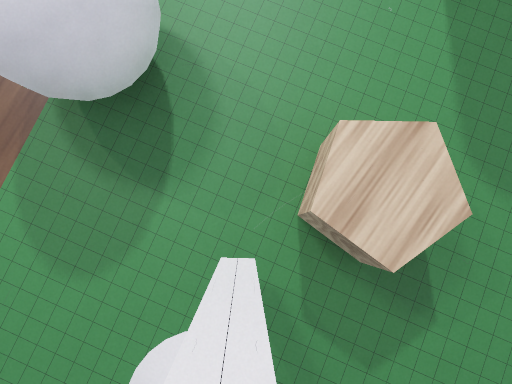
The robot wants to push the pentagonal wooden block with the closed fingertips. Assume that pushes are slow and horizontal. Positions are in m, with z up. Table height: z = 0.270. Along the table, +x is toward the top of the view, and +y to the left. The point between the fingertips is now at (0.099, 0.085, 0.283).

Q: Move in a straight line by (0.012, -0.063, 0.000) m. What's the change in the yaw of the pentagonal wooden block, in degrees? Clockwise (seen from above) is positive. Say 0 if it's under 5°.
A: -37

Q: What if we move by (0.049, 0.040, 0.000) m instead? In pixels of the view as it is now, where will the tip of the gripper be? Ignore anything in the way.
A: (139, 142)

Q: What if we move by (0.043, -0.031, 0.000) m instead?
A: (317, 159)
